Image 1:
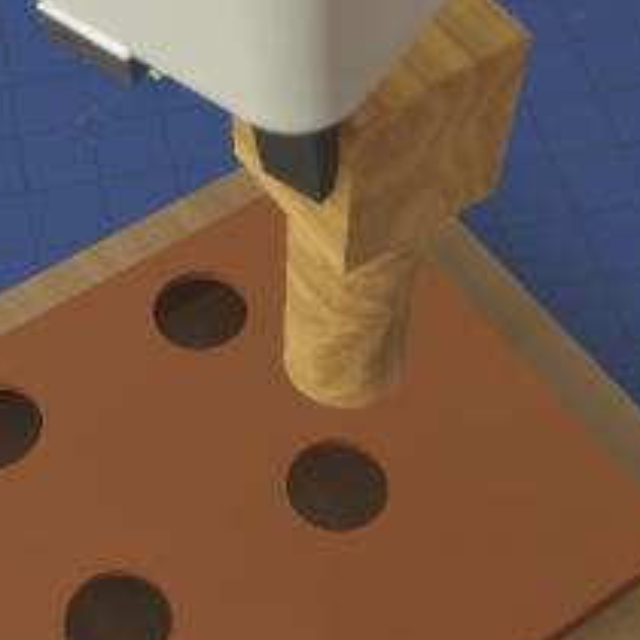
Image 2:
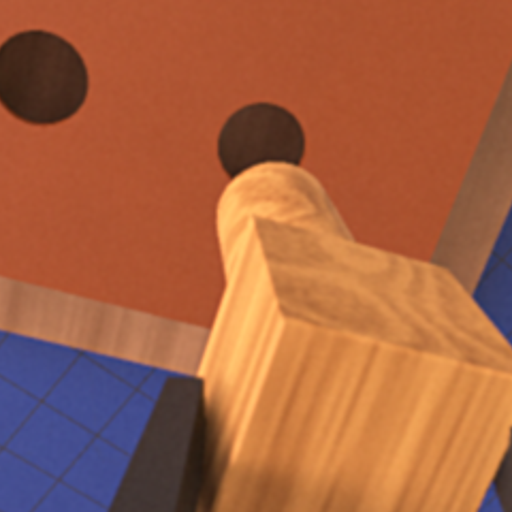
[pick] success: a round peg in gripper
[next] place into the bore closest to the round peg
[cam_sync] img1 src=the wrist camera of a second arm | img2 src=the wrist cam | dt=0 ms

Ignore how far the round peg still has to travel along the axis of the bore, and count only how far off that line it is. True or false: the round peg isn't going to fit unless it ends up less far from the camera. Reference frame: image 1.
False

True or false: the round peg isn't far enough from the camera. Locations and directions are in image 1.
True

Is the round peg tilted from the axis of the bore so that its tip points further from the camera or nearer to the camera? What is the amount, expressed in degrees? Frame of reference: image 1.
1° nearer
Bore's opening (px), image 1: (337, 484)
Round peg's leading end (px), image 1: (344, 356)
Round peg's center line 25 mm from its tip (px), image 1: (351, 286)
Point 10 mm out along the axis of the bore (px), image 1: (339, 465)
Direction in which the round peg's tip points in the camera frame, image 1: [0.01, 0.55, 0.83]
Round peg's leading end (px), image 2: (274, 218)
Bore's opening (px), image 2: (262, 147)
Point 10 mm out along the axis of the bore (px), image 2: (265, 155)
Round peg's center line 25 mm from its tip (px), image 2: (289, 258)
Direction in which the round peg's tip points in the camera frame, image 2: [-0.14, -0.38, 0.92]
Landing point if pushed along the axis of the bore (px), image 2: (252, 151)
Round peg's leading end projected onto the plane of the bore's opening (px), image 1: (334, 494)
